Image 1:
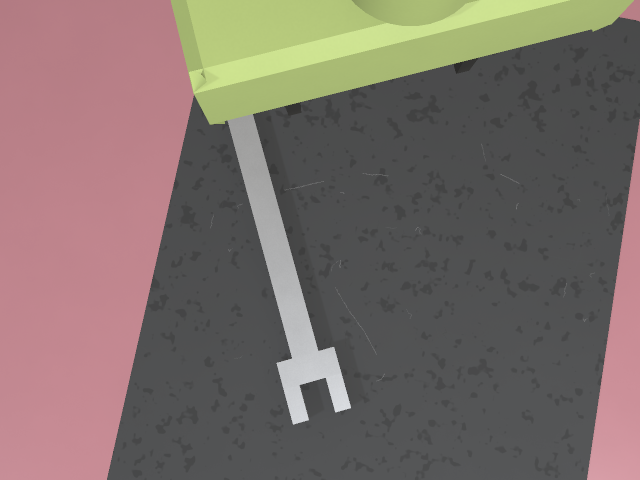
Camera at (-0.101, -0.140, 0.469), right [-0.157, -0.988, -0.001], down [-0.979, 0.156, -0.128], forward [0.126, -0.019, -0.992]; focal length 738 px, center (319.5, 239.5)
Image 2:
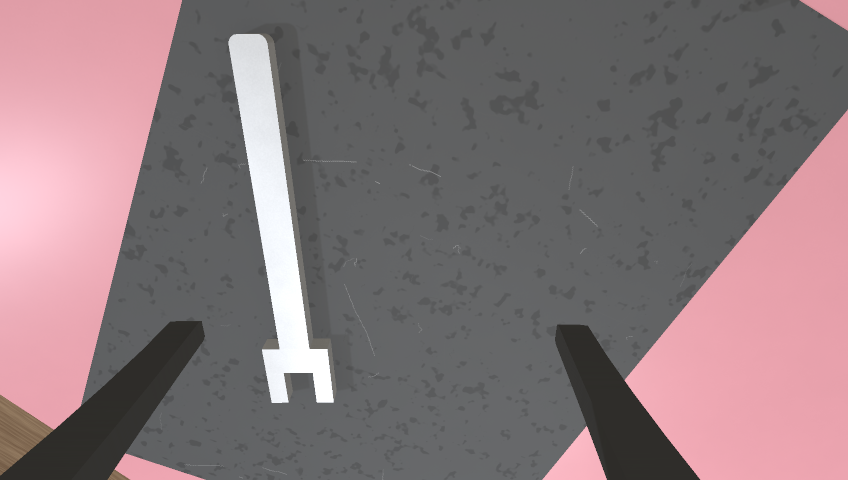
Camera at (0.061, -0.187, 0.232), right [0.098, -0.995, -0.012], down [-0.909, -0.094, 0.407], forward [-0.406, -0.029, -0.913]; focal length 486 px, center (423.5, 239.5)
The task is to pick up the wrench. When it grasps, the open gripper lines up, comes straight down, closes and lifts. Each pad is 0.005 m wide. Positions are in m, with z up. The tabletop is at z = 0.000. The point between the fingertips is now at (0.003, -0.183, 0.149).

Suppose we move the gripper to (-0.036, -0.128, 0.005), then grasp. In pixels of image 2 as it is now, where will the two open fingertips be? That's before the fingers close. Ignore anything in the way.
(222, 220) and (365, 221)

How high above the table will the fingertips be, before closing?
0.005 m

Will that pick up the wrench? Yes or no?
Yes

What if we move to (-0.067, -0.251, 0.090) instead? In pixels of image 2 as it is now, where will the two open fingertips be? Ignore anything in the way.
(468, 410) and (659, 412)
